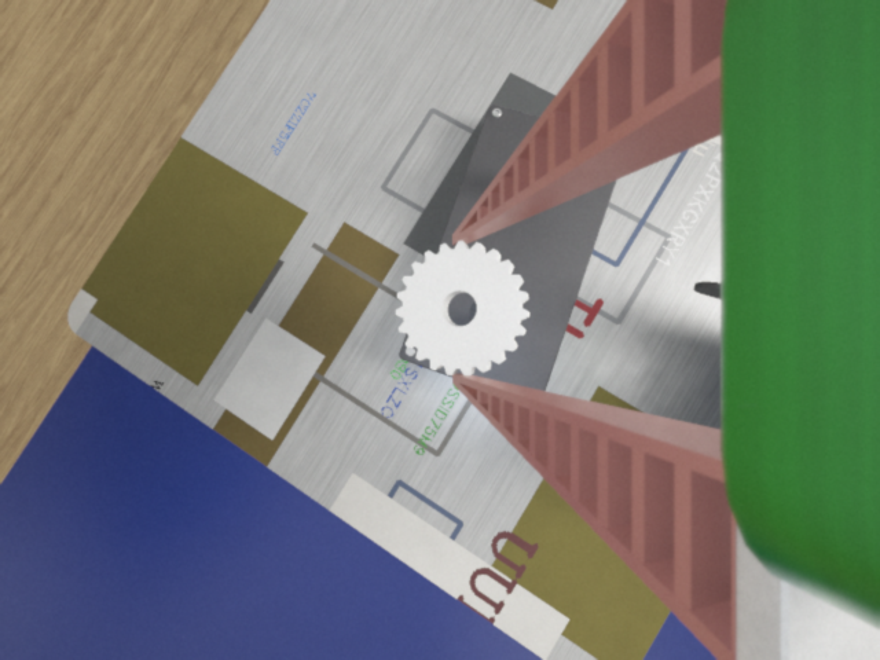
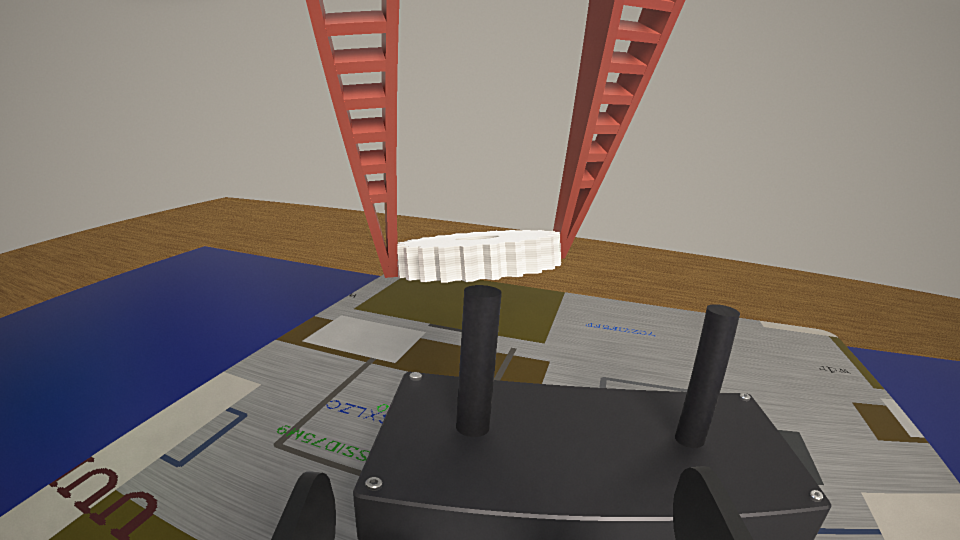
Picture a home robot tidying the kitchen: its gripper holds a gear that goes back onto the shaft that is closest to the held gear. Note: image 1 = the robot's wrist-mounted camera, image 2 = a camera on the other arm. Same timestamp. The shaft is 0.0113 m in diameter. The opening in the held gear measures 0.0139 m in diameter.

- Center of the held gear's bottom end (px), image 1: (464, 309)
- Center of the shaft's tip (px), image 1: (483, 312)
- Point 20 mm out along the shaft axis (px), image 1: (483, 305)
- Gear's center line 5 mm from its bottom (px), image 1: (461, 309)
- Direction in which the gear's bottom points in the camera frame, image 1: [0.26, 0.00, 0.97]
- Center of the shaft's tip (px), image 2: (482, 291)
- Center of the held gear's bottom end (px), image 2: (479, 267)
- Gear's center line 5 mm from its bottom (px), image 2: (478, 251)
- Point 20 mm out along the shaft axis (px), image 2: (487, 226)
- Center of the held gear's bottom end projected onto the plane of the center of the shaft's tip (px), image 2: (478, 283)
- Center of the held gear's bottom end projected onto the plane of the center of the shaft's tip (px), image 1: (464, 311)

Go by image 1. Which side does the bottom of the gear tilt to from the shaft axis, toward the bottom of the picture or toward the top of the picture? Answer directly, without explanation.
Up

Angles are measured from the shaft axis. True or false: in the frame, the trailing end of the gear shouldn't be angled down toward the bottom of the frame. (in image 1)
True

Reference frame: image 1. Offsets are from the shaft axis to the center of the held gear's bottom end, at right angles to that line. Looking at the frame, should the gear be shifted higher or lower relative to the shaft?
Lower

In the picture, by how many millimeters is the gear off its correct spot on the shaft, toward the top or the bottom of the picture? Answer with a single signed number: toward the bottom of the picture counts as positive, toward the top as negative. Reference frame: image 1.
-0.6 mm

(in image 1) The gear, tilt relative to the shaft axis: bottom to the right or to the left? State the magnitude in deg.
10 degrees right

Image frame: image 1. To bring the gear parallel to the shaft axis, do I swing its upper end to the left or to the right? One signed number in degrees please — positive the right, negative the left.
10
